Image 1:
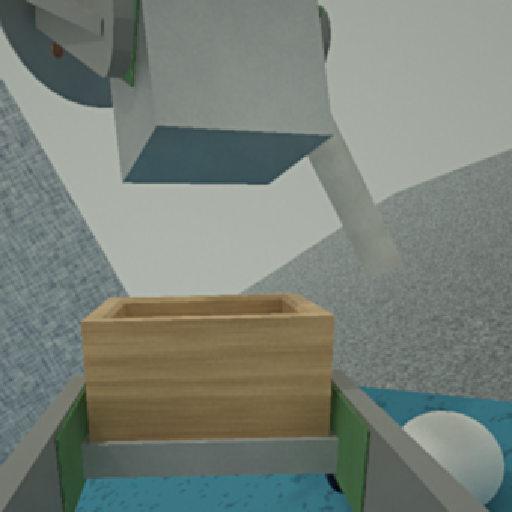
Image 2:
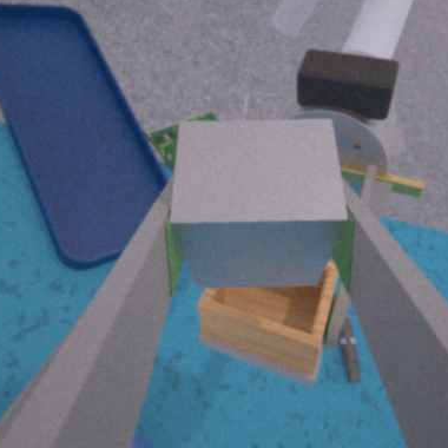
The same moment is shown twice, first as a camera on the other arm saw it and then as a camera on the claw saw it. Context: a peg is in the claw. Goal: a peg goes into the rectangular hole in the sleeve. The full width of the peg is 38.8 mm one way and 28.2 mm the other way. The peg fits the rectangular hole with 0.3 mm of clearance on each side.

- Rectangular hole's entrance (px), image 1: (204, 305)
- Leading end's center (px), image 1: (221, 160)
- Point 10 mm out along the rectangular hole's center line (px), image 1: (203, 259)
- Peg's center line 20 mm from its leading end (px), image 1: (211, 70)
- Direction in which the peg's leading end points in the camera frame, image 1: [0.12, 0.99, 0.00]
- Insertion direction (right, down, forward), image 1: [0.03, 0.97, 0.25]
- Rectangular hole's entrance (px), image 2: (271, 283)
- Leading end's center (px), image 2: (256, 245)
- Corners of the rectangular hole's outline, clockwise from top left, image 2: (239, 242), (328, 269), (310, 333), (212, 299)
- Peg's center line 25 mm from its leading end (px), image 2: (256, 213)
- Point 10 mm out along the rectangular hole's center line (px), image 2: (272, 269)
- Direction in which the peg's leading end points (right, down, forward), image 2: [0.00, 0.53, 0.85]
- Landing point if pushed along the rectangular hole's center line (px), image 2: (255, 294)
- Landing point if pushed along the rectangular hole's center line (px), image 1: (223, 300)
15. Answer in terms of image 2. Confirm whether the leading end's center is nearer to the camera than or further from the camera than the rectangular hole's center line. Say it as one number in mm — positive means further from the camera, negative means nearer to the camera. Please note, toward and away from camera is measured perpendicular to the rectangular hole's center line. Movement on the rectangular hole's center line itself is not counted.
-5
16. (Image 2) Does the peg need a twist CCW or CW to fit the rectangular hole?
It needs a 21° twist CW.
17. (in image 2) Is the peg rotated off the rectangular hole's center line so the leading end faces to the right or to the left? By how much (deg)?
1° left
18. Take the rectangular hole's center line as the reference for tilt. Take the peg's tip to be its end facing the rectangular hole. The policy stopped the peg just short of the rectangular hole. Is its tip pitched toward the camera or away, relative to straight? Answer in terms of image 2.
Its tip is pitched away from the camera.
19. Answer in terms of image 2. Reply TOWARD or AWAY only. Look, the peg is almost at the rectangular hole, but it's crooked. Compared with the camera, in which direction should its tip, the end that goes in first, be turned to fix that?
TOWARD
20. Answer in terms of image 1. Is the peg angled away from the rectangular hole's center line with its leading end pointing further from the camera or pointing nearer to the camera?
Nearer
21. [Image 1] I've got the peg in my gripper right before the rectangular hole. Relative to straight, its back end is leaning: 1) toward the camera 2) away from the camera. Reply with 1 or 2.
2
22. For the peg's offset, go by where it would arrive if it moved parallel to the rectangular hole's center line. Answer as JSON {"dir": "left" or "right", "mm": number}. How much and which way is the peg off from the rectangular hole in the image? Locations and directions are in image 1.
{"dir": "right", "mm": 4}
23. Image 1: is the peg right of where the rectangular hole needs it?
yes
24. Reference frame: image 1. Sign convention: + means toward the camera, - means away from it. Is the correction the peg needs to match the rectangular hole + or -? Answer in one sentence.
The correction is +.
